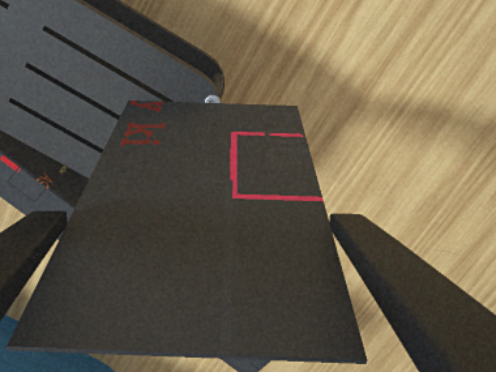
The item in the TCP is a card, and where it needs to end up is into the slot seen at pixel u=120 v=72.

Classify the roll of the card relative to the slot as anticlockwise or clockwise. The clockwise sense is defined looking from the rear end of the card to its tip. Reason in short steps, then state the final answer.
Across its tip, its midline runs from [132, 101] to [292, 106]
Matched to the slot, that would run from [140, 64] to [279, 140]
So it's rolled about 30° anticlockwise
=> Anticlockwise

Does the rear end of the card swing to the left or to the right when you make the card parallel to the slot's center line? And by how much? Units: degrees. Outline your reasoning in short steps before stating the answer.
Tip at [212, 104]
50 mm back along its center line: [202, 203]
If it were straight, that would be at [198, 168]
The difference has a component of 2.6 px to the right
At about 4.6 px/mm, that's 2.6 / 4.6 = 0.6 mm
Its rear end leans asin(0.6 / 50) = 1° that way, so its tip points to the left
=> 1° left

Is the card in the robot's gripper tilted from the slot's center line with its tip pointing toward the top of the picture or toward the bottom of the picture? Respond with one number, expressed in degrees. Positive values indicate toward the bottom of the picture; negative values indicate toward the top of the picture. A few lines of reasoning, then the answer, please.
Tip at [212, 104]
50 mm back along its center line: [202, 203]
If it were straight, that would be at [198, 168]
The difference has a component of 36.3 px toward the bottom of the picture
At about 4.18 px/mm, that's 36.3 / 4.18 = 8.7 mm
Its rear end leans asin(8.7 / 50) = 10° that way, so its tip points toward the top of the picture
=> -10

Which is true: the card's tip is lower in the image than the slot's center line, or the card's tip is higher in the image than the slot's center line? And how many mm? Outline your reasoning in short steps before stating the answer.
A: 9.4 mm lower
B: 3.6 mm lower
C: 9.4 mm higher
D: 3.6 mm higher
Tip at [212, 104], slot at [120, 72]
Gap along the axis ≈ 2.2 mm
Pushed straight in, it lands at [212, 102]
Its miss has a component of 28.5 px toward the bottom of the picture
Scale that way ≈ 3.02 px/mm
Offset = 28.5 / 3.02 = 9.4 mm
=> A
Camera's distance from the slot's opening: 14.8 cm
